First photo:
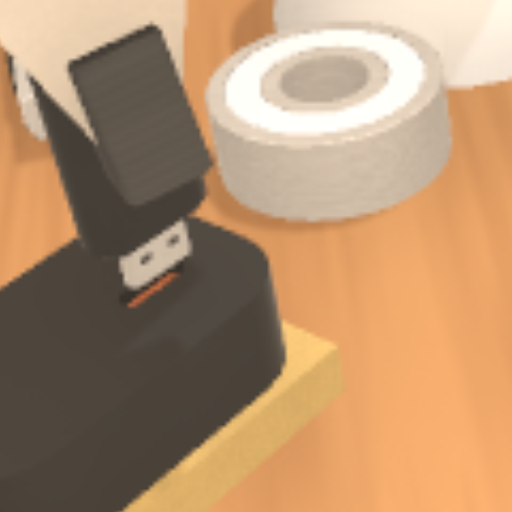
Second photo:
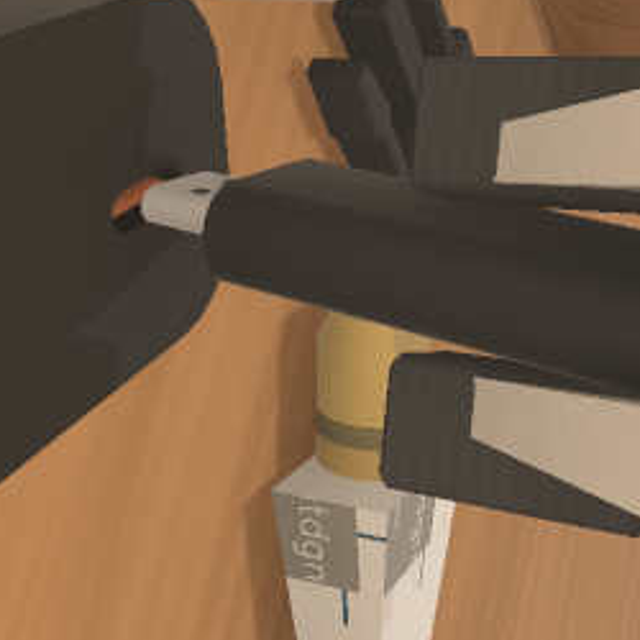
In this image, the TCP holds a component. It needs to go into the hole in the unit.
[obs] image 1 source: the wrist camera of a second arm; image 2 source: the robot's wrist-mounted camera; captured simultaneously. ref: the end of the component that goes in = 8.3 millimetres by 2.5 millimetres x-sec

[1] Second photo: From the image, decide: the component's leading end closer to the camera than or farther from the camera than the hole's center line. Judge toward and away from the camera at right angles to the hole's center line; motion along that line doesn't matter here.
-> farther

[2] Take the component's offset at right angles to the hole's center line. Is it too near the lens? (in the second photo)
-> No

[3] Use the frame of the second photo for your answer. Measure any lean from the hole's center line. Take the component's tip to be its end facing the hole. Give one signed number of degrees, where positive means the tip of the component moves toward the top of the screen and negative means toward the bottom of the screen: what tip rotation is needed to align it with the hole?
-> -6.4

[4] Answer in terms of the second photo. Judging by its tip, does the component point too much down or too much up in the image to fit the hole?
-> up

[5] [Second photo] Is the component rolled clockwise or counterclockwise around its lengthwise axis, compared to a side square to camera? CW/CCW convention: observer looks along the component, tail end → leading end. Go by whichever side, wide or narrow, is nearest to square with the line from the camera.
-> counterclockwise

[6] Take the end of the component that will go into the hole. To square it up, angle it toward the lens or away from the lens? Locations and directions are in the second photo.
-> Toward the lens

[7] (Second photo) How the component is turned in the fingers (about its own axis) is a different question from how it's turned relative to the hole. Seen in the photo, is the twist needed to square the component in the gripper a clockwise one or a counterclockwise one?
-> It's a clockwise twist.

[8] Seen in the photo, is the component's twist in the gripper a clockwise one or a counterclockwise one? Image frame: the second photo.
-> It's a counterclockwise twist.

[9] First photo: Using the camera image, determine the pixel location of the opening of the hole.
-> (151, 283)

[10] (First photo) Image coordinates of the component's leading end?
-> (158, 266)

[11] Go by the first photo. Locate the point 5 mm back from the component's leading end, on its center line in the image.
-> (149, 233)

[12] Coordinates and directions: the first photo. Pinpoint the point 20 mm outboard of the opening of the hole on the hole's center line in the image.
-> (114, 128)

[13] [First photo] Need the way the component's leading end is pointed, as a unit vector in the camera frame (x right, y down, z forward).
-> [0.05, 0.75, 0.65]

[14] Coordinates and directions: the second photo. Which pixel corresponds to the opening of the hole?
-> (147, 199)

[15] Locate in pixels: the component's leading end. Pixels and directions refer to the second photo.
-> (175, 194)

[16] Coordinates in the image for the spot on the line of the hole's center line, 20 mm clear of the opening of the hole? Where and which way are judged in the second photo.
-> (421, 228)

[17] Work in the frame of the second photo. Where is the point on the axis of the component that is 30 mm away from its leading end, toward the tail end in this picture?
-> (590, 295)

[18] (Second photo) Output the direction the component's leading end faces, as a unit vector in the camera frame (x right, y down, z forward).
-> [-0.88, -0.22, 0.42]

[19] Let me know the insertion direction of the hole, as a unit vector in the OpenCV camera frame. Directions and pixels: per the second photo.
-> [-0.92, -0.11, 0.38]

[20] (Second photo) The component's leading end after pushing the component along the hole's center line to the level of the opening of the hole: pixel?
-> (158, 192)

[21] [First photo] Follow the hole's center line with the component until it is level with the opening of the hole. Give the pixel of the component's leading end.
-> (160, 276)

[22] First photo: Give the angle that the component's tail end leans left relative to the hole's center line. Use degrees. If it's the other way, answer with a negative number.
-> 1.6

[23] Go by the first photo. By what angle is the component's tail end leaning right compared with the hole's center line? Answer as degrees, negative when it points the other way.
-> -1.6
